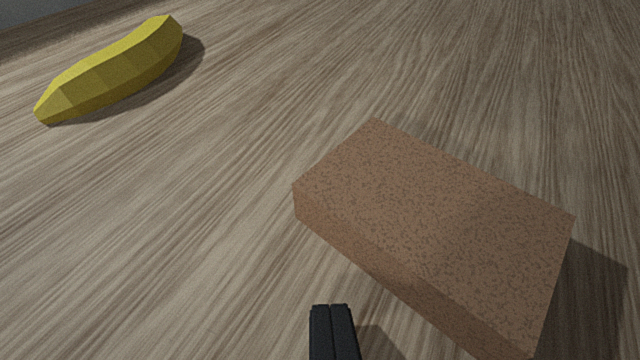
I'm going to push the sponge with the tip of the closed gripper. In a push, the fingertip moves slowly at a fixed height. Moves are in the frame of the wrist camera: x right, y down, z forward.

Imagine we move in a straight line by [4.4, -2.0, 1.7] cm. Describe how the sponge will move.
It slides, and turns counterclockwise by about 20° (seen from above).

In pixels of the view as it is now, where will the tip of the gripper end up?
[423, 255]

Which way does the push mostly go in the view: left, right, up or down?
right

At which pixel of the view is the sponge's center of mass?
[418, 217]

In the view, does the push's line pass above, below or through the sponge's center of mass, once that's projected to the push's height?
Below it
